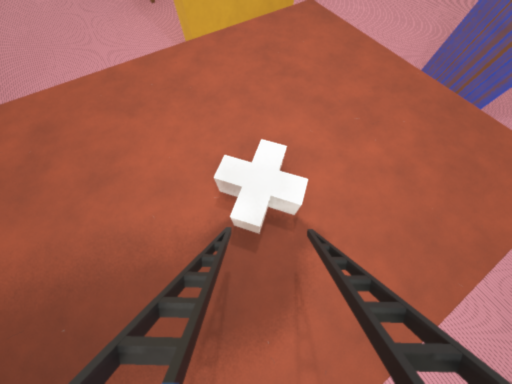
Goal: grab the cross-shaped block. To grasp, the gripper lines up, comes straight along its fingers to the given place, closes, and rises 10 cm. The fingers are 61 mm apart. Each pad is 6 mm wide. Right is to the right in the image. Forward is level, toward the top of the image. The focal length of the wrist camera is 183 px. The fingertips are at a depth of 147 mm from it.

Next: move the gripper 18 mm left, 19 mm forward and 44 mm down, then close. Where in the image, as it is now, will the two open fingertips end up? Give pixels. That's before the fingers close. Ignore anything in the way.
[220, 220] and [277, 222]

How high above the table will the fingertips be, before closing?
9 mm

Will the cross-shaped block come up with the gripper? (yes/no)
yes

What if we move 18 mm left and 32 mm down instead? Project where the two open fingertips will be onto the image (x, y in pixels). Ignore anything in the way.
[216, 237] and [280, 238]

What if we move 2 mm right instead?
[233, 231] and [309, 232]

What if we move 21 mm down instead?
[234, 235] and [301, 236]

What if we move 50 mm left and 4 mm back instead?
[168, 235] and [245, 236]

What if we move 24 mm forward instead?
[232, 202] and [304, 204]

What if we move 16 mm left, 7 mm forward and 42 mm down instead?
[220, 232] and [280, 233]

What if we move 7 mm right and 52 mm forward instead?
[241, 174] and [308, 175]
